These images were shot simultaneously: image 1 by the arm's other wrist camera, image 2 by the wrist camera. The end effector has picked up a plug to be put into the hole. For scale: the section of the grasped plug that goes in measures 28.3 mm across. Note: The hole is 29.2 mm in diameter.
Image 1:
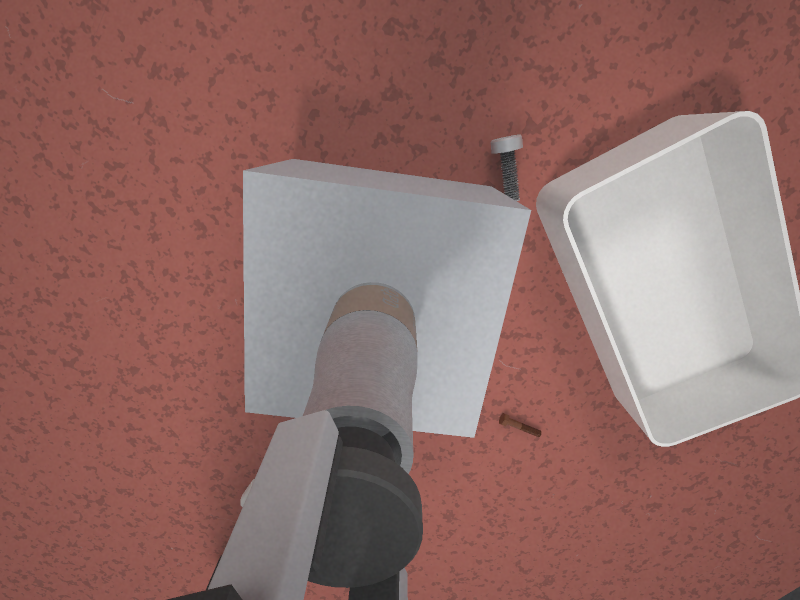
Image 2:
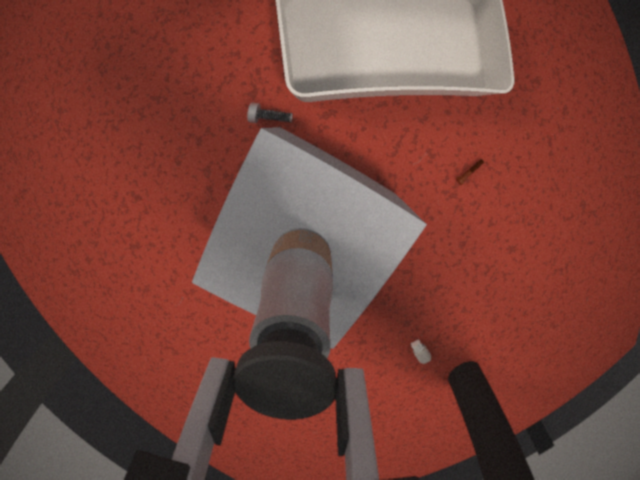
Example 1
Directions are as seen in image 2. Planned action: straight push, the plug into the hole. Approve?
Yes. It's lined up and straight, so slide it straight in.
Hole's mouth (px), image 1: (353, 455)
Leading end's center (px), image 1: (352, 460)
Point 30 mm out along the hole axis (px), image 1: (338, 549)
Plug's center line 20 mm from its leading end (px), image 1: (343, 519)
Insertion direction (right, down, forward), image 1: [0.00, -0.37, 0.93]
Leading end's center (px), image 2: (289, 350)
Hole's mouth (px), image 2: (289, 347)
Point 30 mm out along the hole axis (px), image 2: (282, 400)
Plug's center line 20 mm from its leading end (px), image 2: (284, 384)
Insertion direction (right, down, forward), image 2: [0.00, -0.37, 0.93]
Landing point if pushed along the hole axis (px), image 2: (289, 347)
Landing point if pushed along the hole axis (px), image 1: (353, 455)
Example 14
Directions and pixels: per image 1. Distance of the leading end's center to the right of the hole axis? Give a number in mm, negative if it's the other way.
0
